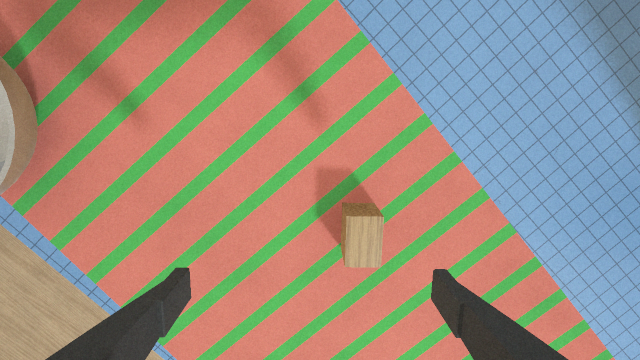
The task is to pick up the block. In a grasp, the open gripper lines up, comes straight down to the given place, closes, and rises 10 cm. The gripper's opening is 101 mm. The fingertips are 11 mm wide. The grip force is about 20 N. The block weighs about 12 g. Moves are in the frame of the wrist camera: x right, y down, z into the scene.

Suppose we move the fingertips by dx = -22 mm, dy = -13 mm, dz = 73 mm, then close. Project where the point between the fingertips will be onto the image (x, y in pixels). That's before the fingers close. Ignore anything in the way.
(279, 228)

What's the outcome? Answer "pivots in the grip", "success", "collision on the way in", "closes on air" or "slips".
collision on the way in

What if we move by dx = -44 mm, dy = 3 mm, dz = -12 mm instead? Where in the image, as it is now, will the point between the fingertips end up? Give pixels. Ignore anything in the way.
(198, 300)

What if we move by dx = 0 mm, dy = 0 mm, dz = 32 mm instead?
(313, 264)

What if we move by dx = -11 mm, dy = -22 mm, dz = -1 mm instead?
(286, 231)

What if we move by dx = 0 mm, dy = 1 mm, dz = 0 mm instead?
(312, 285)
